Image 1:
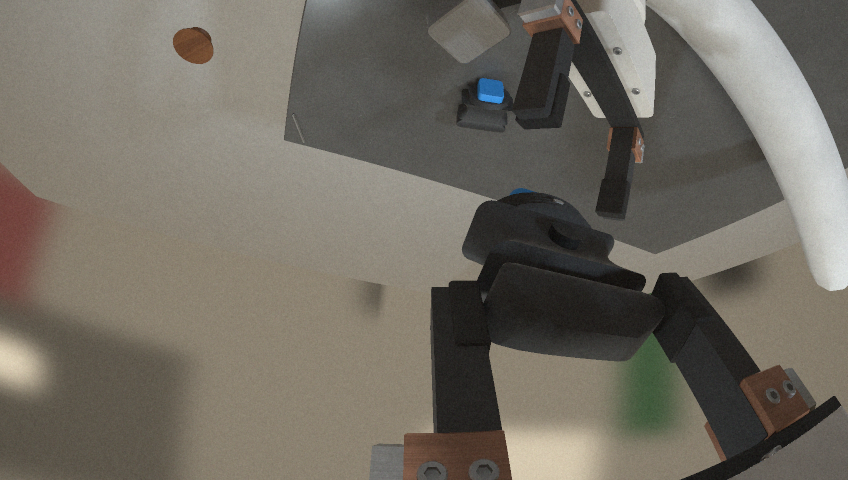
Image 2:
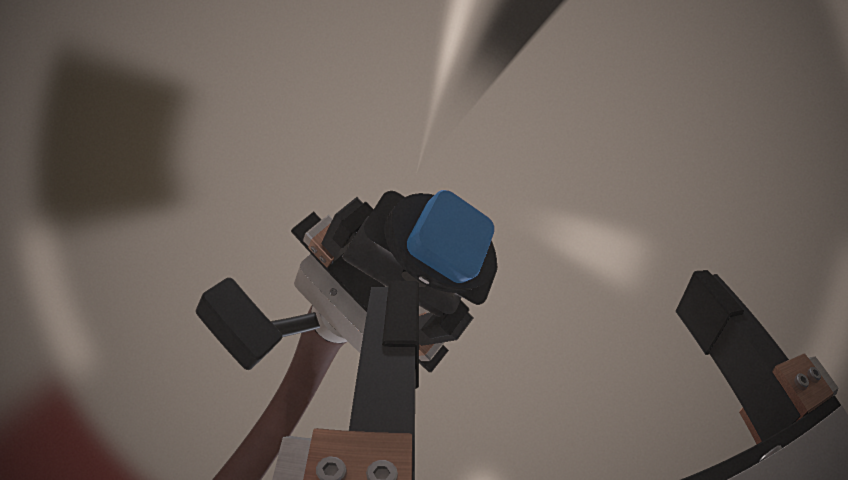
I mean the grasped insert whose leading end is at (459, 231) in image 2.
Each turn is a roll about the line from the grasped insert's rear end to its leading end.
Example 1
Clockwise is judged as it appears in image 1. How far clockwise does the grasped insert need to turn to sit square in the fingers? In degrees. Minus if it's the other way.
-15.4

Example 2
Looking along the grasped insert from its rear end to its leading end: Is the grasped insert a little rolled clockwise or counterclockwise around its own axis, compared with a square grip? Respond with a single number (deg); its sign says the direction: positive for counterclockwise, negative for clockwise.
-15.4
